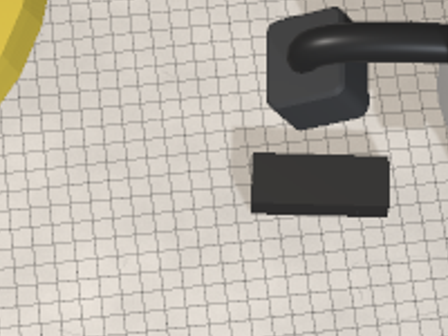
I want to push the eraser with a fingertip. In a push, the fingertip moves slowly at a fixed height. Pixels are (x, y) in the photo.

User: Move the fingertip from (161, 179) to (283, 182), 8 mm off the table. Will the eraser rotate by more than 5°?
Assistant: No

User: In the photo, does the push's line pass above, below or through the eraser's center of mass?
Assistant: Through it

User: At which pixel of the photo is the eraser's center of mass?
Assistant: (319, 185)

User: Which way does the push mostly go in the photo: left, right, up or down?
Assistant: right
